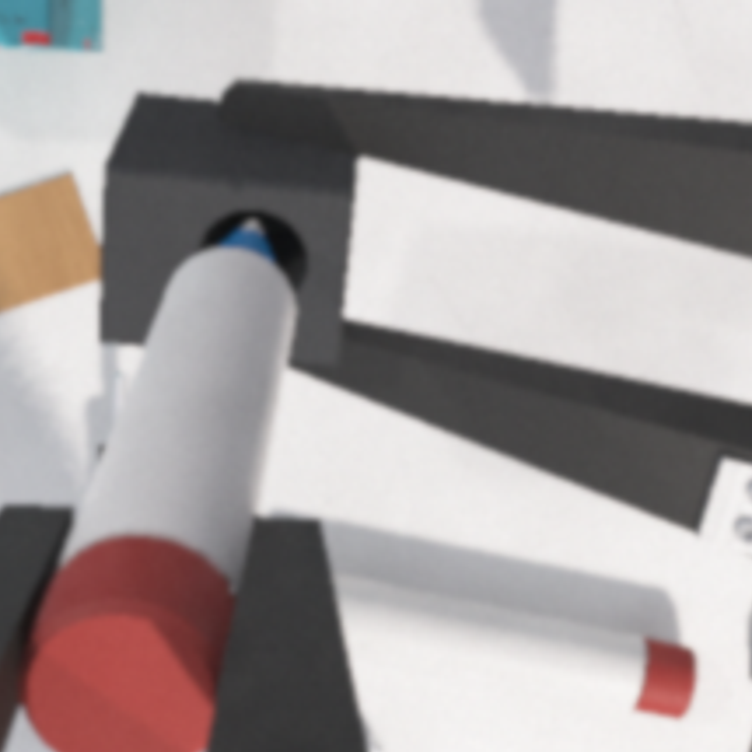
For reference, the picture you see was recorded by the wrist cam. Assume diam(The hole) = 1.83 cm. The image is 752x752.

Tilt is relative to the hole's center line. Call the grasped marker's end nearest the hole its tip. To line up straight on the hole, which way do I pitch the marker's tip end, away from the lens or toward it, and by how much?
Toward the lens, 5.2°

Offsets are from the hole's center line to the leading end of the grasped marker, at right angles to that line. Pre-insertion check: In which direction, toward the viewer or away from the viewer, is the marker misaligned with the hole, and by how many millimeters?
Toward the viewer, 8.6 mm

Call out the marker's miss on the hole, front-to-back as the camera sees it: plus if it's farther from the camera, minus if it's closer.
-8.6 mm

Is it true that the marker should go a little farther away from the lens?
Yes
